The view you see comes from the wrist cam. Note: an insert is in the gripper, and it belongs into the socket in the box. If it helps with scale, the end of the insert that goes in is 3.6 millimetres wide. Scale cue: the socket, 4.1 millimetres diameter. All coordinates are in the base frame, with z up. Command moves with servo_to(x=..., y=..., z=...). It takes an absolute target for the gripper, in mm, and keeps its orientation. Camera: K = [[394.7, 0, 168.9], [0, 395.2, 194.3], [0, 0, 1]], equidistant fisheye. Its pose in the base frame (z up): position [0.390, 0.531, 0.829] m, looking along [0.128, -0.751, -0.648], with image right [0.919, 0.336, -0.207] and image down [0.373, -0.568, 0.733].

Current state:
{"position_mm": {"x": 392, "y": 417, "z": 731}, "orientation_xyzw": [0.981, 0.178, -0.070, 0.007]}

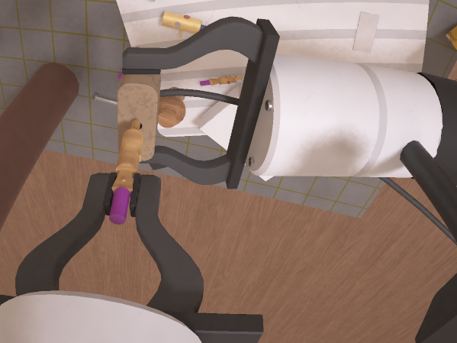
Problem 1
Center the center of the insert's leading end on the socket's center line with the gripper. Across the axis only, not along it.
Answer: servo_to(x=393, y=414, z=731)
